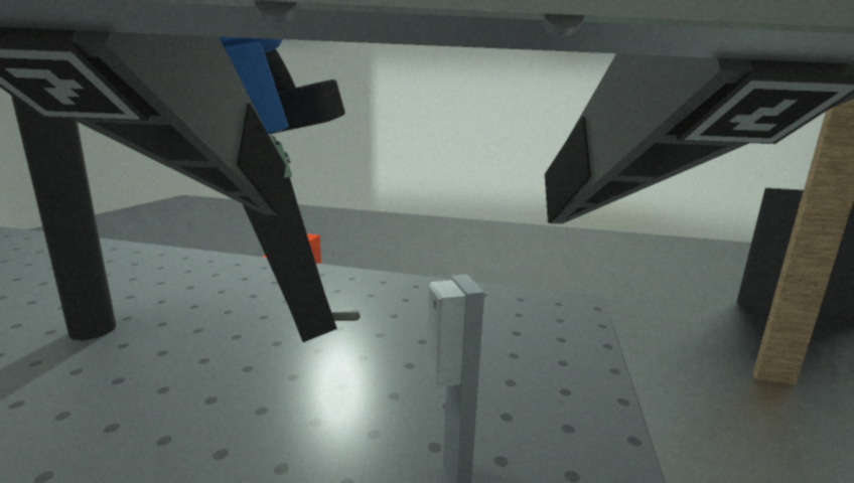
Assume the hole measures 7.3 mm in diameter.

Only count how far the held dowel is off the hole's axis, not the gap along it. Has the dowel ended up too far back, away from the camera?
Yes
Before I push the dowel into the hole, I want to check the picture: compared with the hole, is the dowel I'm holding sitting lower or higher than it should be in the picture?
lower
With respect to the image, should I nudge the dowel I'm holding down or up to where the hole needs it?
up
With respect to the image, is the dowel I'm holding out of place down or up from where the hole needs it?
down
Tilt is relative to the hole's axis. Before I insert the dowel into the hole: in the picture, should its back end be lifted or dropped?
Dropped
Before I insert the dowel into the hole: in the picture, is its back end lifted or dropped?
Lifted
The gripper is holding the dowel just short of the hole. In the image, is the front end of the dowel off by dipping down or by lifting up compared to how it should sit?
down
